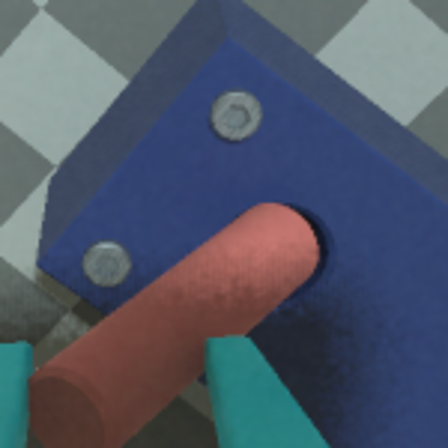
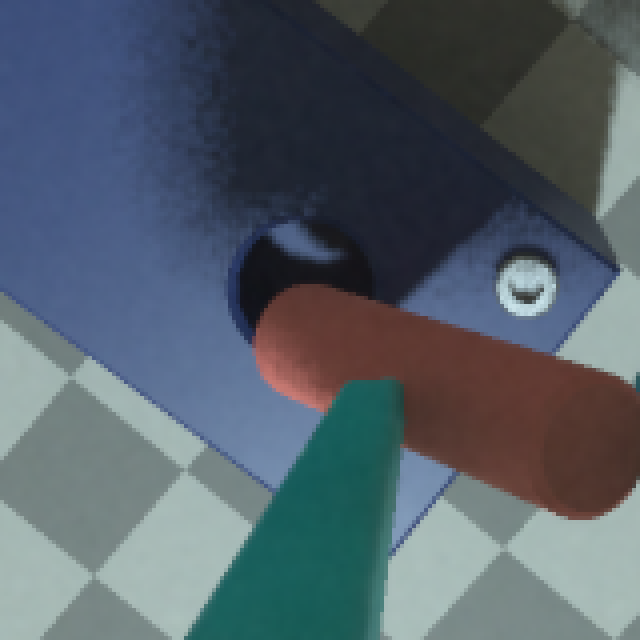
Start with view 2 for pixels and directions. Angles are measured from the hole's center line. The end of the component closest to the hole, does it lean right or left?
It leans left.
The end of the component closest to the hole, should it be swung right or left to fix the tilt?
It should be swung right.
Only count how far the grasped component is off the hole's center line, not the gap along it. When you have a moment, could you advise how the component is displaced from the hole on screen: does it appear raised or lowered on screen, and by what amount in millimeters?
Lowered, 3 mm
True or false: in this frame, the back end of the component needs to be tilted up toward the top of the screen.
False
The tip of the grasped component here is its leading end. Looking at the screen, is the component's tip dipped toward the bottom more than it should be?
Yes
